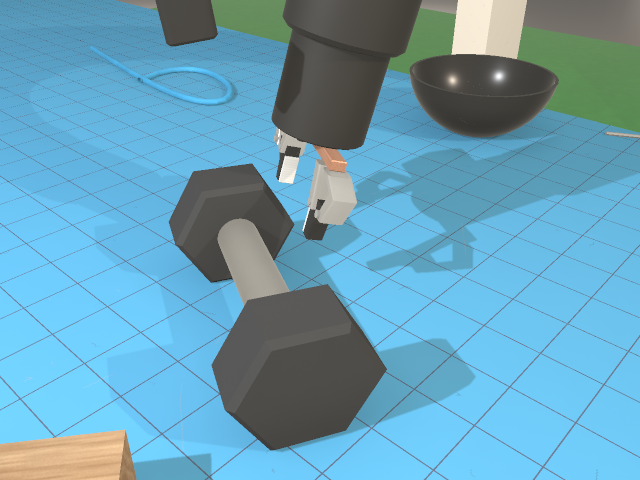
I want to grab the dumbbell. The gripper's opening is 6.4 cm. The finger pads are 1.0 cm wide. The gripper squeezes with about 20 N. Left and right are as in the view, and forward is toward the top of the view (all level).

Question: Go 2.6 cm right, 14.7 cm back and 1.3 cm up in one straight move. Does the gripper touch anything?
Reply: Yes
